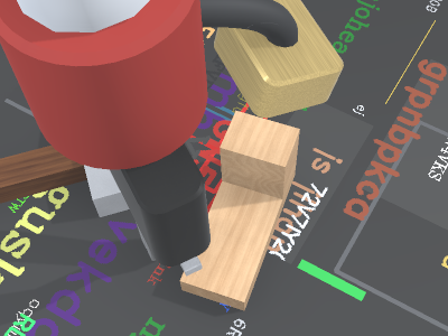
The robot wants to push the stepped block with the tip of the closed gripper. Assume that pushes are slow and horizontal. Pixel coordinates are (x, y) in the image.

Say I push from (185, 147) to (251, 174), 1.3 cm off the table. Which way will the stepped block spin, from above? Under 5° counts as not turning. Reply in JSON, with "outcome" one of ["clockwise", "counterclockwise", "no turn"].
{"outcome": "clockwise"}
